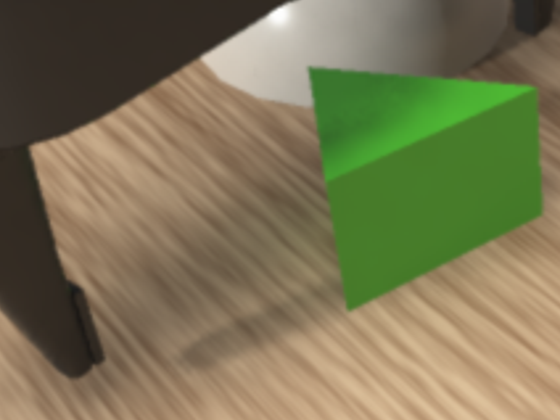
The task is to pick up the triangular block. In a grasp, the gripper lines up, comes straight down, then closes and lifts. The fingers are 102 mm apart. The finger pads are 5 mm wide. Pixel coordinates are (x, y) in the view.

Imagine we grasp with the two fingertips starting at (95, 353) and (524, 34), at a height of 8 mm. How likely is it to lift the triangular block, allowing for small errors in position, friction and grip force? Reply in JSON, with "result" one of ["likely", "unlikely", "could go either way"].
{"result": "could go either way"}
